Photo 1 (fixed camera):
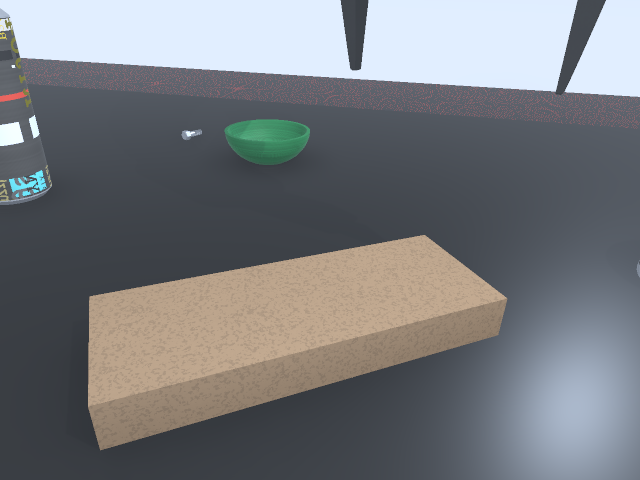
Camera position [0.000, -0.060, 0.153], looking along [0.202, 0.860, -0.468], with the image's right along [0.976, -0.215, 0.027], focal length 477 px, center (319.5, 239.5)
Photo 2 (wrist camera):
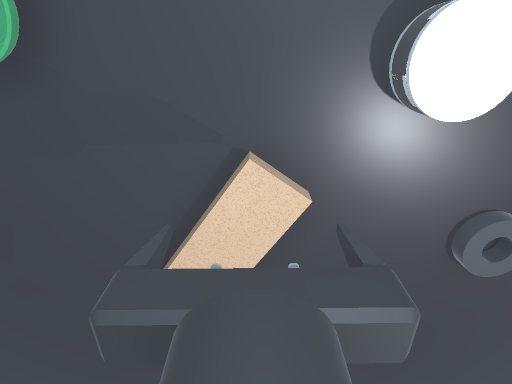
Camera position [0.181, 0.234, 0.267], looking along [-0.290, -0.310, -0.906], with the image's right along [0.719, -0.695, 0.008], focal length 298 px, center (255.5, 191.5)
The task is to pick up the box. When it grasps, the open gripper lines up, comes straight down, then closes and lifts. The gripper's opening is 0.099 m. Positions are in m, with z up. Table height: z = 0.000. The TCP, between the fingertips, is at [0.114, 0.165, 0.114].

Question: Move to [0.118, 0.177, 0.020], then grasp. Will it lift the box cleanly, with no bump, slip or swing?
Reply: No.

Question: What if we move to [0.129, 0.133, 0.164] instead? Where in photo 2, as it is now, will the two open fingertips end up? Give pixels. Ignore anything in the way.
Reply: [218, 308] and [429, 307]

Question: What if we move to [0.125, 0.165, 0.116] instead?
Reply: [183, 219] and [352, 218]
